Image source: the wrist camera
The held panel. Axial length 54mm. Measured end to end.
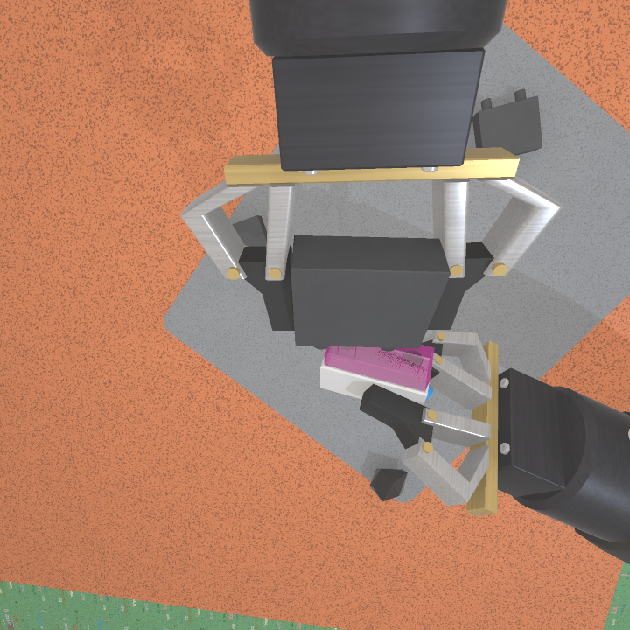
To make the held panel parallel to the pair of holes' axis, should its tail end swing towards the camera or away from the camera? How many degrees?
towards, 0.8°
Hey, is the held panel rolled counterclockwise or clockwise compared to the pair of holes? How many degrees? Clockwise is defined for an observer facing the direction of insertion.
counterclockwise, 16.0°
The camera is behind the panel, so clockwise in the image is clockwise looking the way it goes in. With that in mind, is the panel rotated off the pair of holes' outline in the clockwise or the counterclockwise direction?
It's rotated off in the counterclockwise direction.
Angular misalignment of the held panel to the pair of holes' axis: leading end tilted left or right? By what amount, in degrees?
left, 1.2°
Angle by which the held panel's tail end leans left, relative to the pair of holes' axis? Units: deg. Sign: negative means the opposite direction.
-1.2
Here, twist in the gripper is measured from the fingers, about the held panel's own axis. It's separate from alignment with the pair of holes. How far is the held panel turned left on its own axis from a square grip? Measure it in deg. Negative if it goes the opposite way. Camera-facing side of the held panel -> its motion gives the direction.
0.0
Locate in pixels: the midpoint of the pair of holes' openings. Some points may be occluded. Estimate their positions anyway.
[379, 350]
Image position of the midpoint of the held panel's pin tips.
[354, 343]
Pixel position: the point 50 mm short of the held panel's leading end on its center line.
[367, 261]
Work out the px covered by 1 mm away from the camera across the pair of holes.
1.8
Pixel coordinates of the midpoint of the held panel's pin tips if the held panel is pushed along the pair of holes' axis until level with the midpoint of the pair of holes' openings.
[353, 345]
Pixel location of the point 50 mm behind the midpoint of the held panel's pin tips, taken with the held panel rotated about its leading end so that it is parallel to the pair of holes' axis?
[364, 262]
